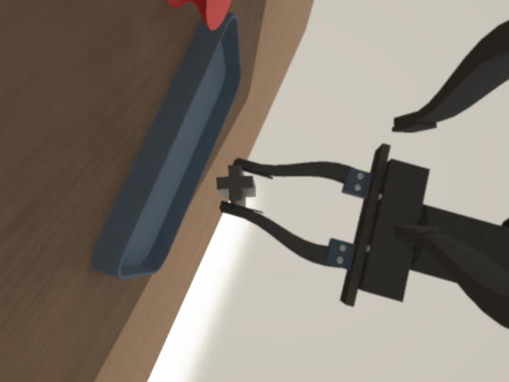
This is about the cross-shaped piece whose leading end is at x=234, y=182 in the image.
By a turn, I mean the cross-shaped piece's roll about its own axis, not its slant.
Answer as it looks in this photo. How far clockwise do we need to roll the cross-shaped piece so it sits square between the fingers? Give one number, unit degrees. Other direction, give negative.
18.7

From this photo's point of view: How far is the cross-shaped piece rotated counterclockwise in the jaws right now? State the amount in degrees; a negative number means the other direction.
18.7
